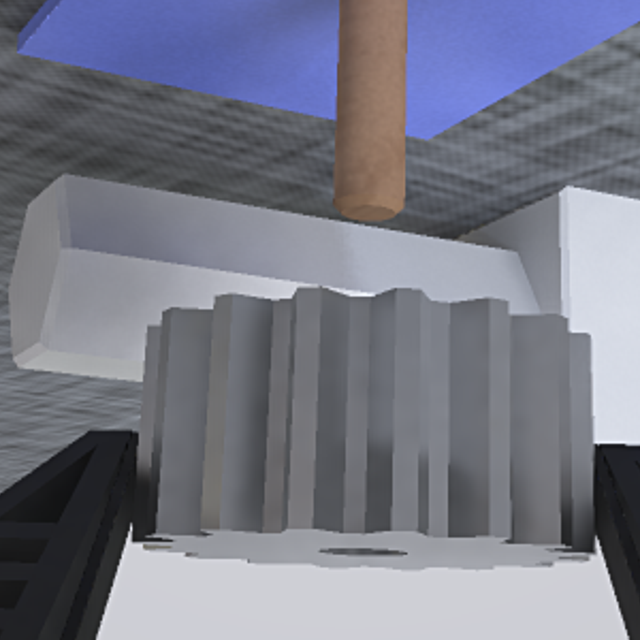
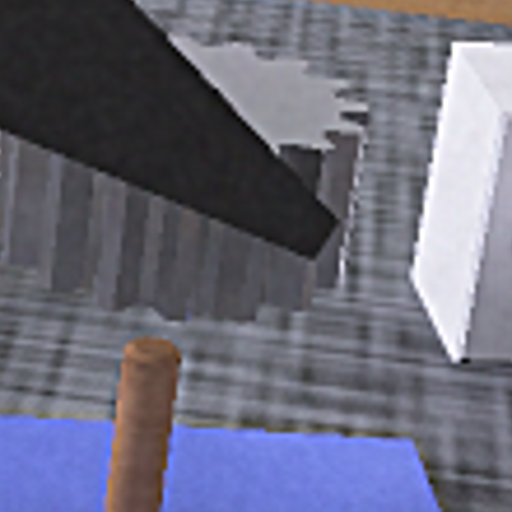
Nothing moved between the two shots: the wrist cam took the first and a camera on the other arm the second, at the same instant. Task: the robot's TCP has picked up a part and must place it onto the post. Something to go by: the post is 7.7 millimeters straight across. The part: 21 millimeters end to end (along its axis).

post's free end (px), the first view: (368, 213)
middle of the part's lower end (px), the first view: (368, 341)
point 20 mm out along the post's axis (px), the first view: (364, 398)
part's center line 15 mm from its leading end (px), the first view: (364, 486)
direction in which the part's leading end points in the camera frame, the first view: [0.03, -0.94, 0.33]
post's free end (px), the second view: (153, 345)
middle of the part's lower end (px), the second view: (167, 248)
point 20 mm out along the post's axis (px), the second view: (171, 205)
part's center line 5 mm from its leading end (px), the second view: (172, 212)
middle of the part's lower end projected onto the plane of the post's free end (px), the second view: (155, 344)
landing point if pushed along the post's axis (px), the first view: (371, 214)

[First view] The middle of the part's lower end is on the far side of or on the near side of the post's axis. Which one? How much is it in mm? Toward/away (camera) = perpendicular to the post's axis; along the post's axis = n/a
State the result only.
far side, 0.5 mm
